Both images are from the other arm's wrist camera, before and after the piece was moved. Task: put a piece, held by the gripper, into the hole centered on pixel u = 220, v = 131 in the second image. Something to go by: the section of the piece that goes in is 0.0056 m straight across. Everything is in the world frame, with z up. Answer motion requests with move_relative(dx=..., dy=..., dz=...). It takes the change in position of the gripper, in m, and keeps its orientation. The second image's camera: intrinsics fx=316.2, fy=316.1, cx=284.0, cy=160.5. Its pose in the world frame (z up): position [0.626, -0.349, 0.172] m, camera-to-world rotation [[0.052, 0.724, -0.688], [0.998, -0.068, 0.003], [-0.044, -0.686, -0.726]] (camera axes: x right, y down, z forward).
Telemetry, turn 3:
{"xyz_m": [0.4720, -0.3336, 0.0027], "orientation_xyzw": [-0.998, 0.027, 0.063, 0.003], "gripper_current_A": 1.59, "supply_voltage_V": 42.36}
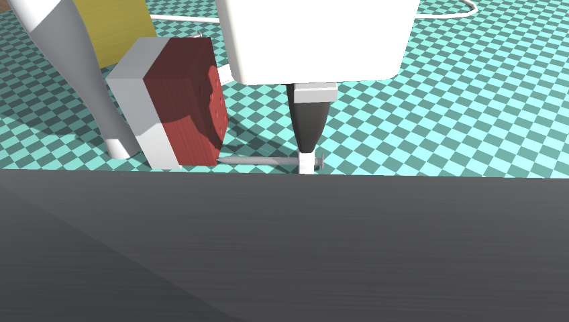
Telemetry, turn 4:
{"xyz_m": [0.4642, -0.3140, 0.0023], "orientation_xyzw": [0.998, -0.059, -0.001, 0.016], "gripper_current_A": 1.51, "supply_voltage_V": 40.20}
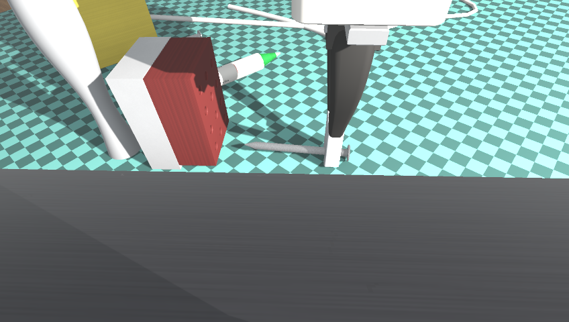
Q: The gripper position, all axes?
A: [0.4642, -0.3140, 0.0023]

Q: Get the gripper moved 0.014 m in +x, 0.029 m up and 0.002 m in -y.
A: move_relative(dx=0.0140, dy=-0.0020, dz=0.0290)

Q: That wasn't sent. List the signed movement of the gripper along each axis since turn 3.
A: [-0.0078, 0.0196, -0.0004]
